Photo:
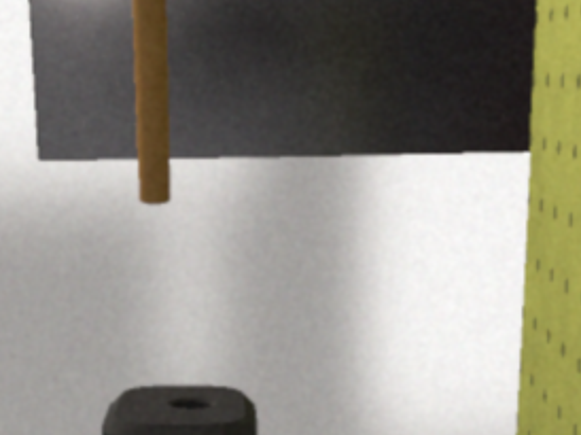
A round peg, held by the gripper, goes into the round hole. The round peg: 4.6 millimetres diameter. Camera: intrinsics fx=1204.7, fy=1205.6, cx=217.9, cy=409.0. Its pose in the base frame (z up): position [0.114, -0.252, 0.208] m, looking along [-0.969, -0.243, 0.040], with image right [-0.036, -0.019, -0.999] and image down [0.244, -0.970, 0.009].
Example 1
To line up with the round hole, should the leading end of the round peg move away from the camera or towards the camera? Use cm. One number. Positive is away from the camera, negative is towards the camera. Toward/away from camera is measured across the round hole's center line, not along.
-0.70

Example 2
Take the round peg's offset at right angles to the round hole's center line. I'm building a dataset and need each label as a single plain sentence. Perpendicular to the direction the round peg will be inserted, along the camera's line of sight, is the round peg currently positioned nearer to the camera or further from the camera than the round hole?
It is positioned further from the camera.

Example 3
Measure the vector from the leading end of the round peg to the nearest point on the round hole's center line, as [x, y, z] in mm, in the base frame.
[6.6, -0.1, -5.6]

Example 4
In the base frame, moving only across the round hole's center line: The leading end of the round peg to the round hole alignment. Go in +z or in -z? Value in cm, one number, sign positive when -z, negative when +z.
0.56

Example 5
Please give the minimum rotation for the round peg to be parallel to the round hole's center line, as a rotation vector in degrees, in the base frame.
[0, 0, 10]

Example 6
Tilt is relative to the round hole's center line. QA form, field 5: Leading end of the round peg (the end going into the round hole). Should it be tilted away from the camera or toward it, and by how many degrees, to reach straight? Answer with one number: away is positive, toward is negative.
-10°

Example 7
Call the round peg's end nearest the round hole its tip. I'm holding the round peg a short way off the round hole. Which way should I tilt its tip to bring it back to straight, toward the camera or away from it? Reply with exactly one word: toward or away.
toward

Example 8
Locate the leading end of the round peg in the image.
[155, 201]

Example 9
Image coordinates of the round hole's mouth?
[191, 403]

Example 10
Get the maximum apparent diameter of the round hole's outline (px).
41 px

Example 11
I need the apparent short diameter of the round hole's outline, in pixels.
10 px

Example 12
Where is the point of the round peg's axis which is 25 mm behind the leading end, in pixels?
[150, 22]

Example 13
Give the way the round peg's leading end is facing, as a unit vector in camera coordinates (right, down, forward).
[0.01, 0.91, 0.41]

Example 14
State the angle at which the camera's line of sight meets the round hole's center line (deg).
76 degrees

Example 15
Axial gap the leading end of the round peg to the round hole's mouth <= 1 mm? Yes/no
no

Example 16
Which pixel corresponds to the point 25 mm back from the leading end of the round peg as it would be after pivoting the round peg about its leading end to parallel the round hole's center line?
[152, 21]

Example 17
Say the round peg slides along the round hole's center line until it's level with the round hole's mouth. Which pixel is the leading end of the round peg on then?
[157, 392]
